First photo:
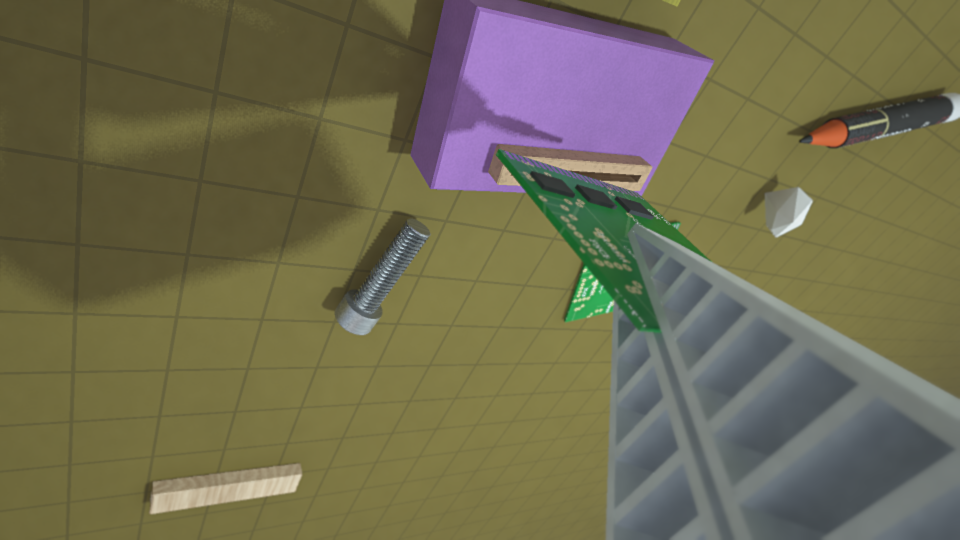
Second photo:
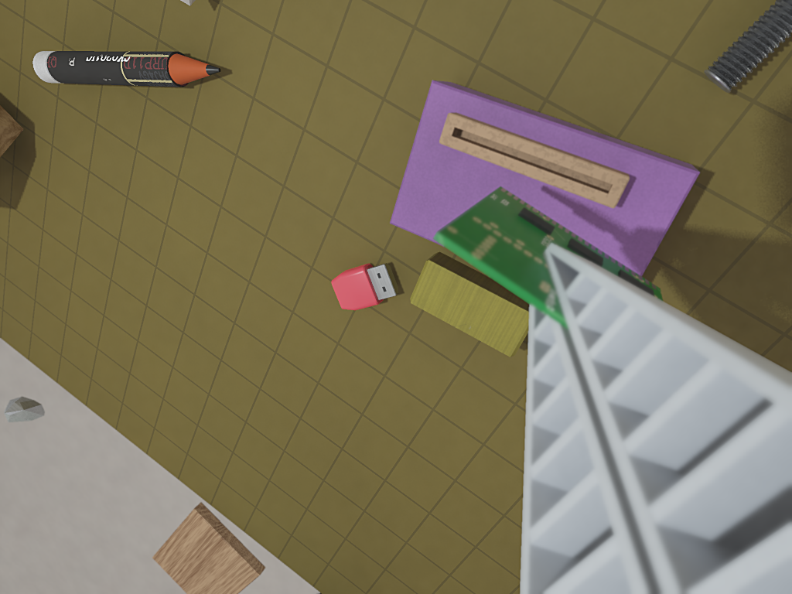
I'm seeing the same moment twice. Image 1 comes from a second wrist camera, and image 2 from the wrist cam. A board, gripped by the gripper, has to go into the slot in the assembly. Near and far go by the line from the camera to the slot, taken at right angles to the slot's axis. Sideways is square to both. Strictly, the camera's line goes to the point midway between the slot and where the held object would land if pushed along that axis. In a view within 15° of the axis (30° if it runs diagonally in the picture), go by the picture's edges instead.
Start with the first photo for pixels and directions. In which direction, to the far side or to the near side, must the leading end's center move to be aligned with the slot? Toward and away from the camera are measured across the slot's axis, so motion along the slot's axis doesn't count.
far side

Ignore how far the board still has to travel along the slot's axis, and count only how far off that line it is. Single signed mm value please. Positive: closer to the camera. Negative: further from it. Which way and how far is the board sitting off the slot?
24.9

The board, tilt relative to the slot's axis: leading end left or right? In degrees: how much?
0°

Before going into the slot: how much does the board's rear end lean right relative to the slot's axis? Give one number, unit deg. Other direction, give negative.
0

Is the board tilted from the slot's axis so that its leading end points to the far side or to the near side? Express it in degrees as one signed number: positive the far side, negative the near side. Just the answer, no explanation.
0

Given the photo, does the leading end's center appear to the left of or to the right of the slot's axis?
left

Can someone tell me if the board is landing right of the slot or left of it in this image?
It's landing left of it.

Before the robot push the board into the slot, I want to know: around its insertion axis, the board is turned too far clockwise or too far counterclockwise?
Too far clockwise

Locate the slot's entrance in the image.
(580, 175)

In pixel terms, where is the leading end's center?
(573, 175)

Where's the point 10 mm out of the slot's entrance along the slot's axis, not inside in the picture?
(597, 192)

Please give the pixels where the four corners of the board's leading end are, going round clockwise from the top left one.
(500, 148), (635, 191), (632, 196), (496, 154)

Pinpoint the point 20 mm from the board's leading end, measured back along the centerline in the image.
(617, 220)

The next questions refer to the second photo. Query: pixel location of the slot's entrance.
(528, 159)

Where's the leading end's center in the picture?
(576, 238)

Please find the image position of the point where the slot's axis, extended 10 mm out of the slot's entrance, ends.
(523, 162)

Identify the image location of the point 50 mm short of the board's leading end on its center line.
(555, 302)

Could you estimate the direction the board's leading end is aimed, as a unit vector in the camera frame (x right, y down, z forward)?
[0.38, -0.32, 0.87]

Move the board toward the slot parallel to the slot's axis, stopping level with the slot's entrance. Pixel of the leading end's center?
(582, 221)

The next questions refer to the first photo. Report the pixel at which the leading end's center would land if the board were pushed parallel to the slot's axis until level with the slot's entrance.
(535, 135)

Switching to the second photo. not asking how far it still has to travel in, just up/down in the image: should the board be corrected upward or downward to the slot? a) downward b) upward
b

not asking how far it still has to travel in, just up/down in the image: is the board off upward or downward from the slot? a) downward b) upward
a
